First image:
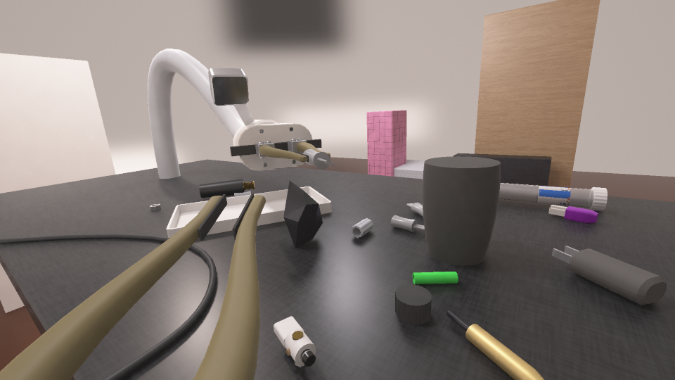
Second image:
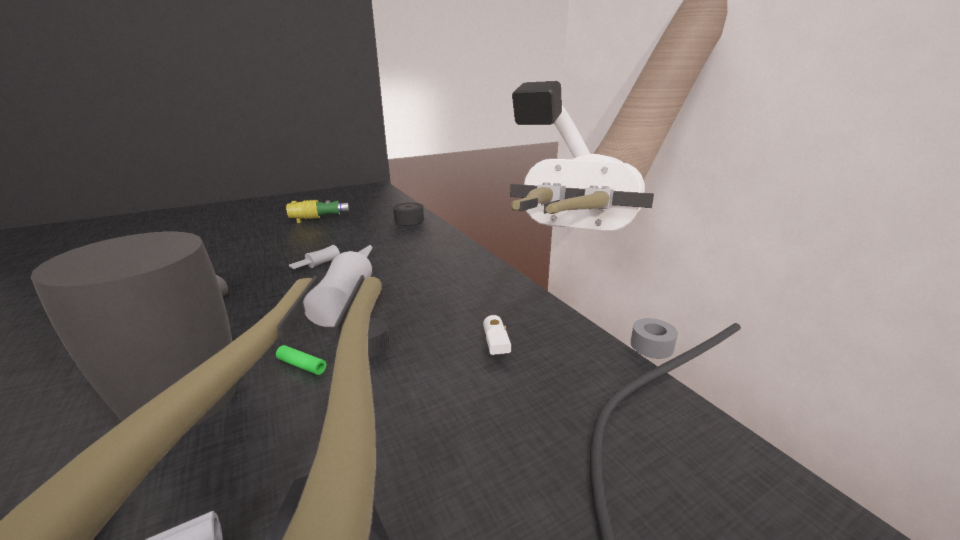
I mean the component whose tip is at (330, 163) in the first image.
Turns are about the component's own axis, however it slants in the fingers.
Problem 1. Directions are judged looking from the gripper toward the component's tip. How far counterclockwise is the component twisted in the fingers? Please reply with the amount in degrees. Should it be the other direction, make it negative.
30.1

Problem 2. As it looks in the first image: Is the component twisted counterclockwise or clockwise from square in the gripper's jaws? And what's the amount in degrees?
clockwise, 30.1 degrees

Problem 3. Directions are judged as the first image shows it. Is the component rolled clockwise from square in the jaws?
yes
